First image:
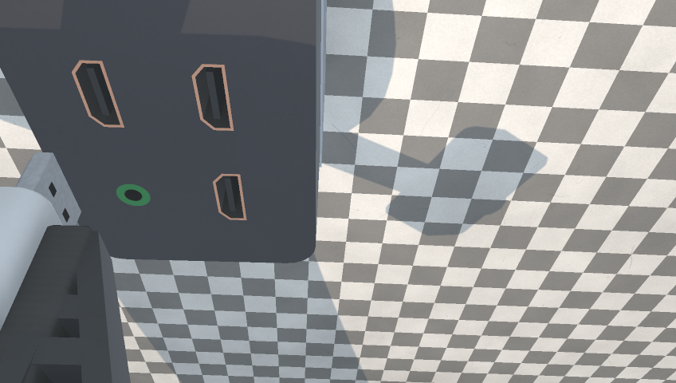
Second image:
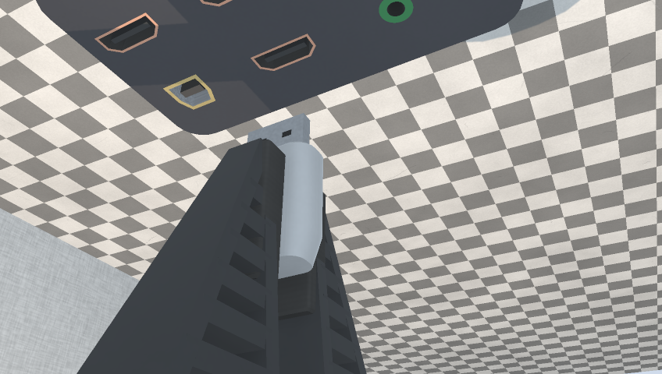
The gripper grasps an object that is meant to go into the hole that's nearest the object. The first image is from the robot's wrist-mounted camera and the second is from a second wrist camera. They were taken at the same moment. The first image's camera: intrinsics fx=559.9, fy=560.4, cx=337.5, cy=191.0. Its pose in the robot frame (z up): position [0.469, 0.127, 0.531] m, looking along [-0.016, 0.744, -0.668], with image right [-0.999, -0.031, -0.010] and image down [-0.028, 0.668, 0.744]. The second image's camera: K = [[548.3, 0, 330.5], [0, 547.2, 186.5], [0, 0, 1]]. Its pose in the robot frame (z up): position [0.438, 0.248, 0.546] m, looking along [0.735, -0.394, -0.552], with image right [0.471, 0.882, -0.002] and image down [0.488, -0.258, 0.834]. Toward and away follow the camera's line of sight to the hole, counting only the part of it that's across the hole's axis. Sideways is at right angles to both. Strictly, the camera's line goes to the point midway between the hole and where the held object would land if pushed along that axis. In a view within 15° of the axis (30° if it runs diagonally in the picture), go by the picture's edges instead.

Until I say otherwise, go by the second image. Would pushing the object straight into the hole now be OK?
Yes. It's lined up and straight, so slide it straight in.

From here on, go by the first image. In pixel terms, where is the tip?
[54, 182]

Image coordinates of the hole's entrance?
[97, 95]

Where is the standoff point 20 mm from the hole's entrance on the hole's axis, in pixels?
[61, 171]

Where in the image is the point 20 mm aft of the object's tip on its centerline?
[3, 288]

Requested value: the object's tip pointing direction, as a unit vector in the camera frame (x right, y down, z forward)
[0.01, -0.74, 0.67]

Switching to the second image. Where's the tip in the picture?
[281, 128]

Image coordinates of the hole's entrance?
[285, 54]

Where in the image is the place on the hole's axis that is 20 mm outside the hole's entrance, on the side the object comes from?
[280, 119]

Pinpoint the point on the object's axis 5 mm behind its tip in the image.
[279, 146]

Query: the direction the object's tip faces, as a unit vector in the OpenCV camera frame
[0.00, -0.83, 0.55]

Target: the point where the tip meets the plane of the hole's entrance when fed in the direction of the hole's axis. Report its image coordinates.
[285, 55]

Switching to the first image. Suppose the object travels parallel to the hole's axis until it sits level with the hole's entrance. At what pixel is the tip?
[95, 95]
